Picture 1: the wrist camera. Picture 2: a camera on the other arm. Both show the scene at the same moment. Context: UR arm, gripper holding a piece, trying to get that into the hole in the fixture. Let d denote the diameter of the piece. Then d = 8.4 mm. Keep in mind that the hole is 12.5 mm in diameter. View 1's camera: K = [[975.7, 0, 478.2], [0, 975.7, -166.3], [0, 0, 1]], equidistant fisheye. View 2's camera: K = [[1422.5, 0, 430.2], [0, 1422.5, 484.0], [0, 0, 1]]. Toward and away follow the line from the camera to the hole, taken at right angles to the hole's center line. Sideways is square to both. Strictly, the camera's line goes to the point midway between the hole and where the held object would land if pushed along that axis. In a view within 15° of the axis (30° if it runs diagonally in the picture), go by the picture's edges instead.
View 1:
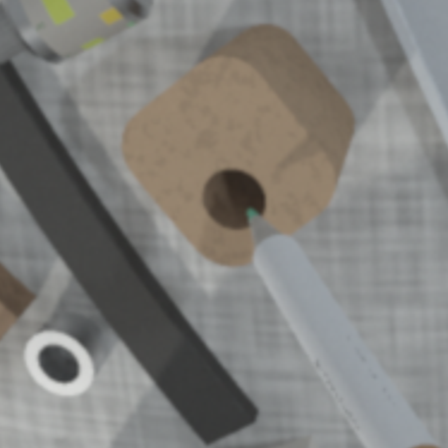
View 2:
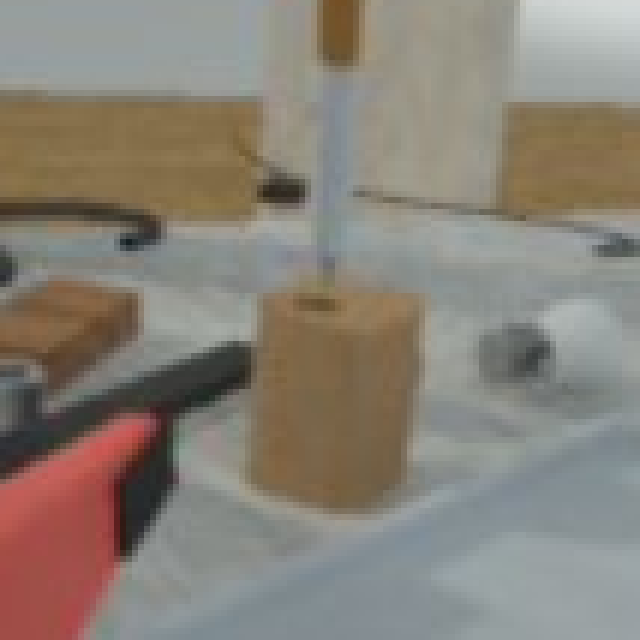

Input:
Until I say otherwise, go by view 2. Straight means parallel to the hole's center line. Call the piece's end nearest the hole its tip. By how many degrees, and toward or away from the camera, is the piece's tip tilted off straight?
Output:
32 degrees, away from the camera.
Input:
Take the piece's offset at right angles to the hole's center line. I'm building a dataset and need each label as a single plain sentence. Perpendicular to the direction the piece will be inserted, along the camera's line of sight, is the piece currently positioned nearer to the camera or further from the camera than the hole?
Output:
It is positioned nearer to the camera.
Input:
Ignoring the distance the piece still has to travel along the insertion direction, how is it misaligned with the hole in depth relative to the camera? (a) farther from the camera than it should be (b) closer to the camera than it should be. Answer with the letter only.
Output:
b
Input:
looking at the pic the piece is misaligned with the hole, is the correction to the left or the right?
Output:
to the left
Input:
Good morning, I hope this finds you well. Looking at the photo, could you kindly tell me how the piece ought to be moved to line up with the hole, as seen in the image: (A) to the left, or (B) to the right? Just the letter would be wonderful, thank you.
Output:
A
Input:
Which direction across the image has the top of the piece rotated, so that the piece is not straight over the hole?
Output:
Left
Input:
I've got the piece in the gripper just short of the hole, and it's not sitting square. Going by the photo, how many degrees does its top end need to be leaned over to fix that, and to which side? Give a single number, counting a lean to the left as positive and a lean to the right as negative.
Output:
-2°
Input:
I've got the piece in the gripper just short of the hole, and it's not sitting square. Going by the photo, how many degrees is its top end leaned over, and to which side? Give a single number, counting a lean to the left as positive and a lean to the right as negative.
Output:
2°
